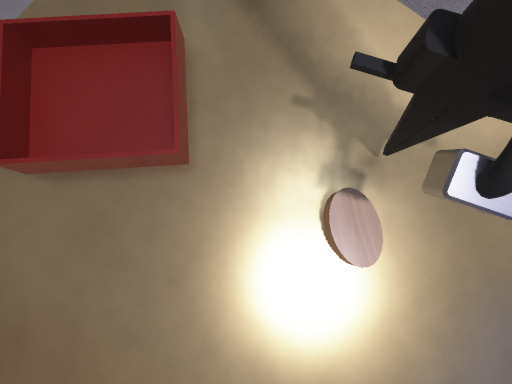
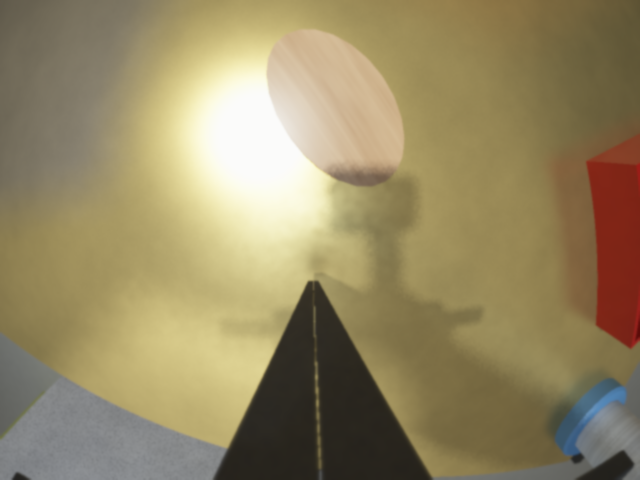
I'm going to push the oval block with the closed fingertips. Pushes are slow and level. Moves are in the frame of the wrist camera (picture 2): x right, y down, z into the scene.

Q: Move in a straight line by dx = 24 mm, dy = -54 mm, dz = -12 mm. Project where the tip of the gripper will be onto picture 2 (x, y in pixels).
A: (370, 157)

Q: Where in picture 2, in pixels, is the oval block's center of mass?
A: (333, 109)

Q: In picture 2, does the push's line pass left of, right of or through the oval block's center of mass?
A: Right of it

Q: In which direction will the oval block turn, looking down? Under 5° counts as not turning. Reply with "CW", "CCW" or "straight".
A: CCW
